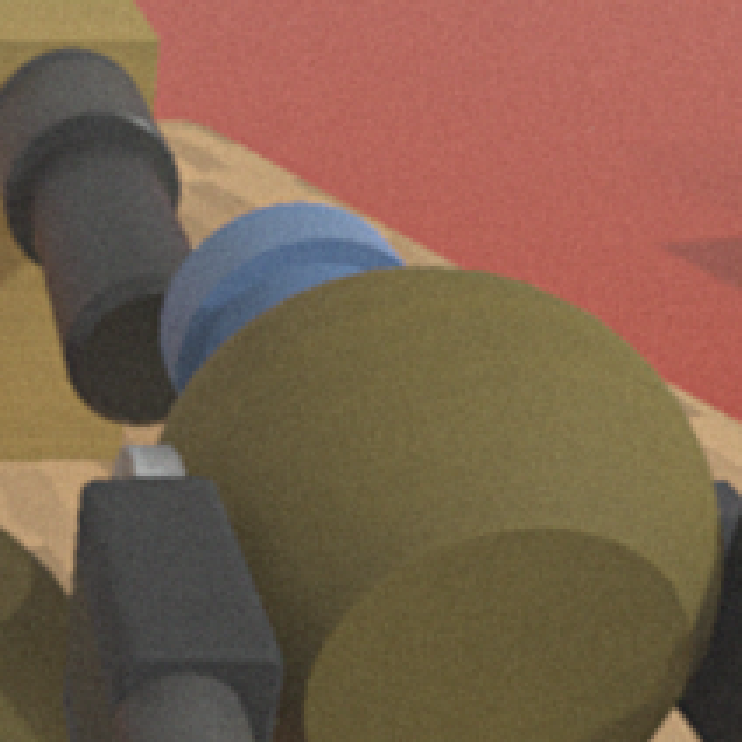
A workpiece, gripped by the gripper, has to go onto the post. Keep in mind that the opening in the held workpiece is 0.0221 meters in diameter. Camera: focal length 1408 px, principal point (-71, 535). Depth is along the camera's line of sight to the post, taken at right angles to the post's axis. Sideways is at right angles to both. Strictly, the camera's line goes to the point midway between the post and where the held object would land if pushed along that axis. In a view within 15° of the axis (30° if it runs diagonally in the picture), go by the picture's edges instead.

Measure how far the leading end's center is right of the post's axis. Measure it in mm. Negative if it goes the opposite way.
15.9

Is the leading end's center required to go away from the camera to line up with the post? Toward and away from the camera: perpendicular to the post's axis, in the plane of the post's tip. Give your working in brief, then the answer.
Leading end at (282, 319), post at (151, 358)
Gap along the axis ≈ 16.5 mm
Pushed straight on, it lands at (250, 265)
Its miss has a component of 41.3 px toward the camera
Scale that way ≈ 7.13 px/mm
Offset = 41.3 / 7.13 = 5.8 mm
So: yes
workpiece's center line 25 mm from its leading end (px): (341, 422)
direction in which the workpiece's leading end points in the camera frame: [-0.02, -0.54, 0.84]
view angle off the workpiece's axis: 28 degrees
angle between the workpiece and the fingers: 0 degrees
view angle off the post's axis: 27 degrees
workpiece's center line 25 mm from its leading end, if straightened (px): (341, 422)
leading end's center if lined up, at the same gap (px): (172, 418)
